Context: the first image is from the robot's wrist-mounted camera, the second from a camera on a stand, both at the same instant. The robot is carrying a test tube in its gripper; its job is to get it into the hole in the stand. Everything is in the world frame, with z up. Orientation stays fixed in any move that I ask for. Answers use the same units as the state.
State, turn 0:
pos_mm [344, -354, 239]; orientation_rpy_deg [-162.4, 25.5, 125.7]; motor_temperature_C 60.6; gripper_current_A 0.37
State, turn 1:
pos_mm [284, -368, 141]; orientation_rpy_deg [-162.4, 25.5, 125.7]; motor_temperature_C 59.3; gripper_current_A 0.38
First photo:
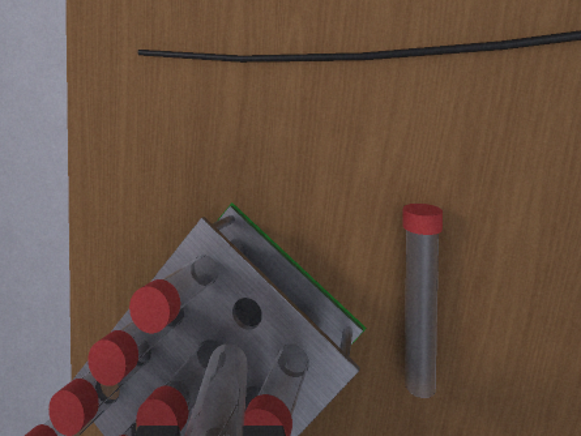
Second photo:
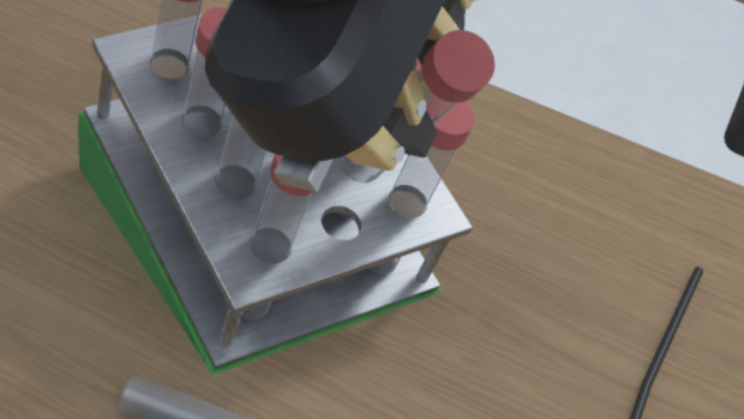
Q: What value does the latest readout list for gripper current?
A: 0.38 A

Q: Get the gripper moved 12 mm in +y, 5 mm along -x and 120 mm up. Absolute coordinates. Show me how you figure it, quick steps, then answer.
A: Now at [284, -368, 141]
Move by [-5, 12, 120]
x: 284 - 5 = 279
y: -368 + 12 = -356
z: 141 + 120 = 261
=> [279, -356, 261]
